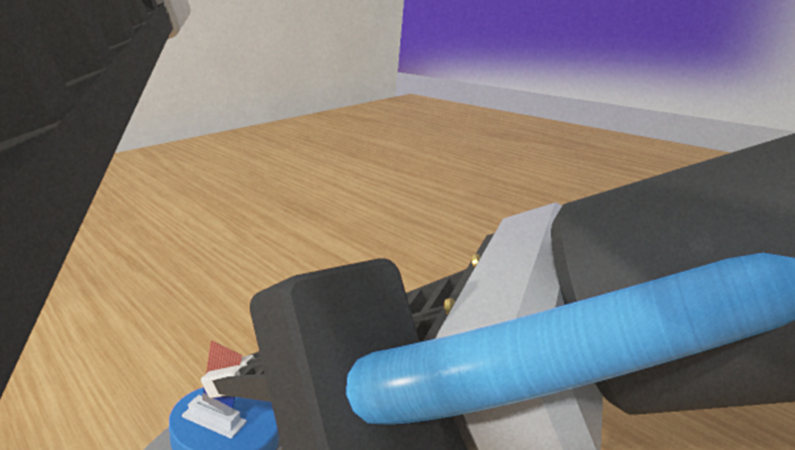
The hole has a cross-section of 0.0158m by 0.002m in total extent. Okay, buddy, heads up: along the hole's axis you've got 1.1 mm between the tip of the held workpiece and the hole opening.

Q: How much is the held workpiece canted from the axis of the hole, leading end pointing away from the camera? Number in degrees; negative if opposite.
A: +1
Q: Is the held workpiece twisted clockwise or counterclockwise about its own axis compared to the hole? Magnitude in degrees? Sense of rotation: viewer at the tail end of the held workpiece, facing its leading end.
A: 0 deg
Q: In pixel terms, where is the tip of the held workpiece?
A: (216, 407)
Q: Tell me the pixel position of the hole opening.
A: (213, 408)
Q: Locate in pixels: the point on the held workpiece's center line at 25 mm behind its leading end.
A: (224, 357)
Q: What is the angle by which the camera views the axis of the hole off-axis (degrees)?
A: 51 deg
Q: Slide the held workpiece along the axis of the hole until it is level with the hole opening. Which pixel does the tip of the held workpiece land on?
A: (216, 409)
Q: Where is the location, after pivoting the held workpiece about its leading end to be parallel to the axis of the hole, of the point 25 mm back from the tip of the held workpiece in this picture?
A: (215, 356)
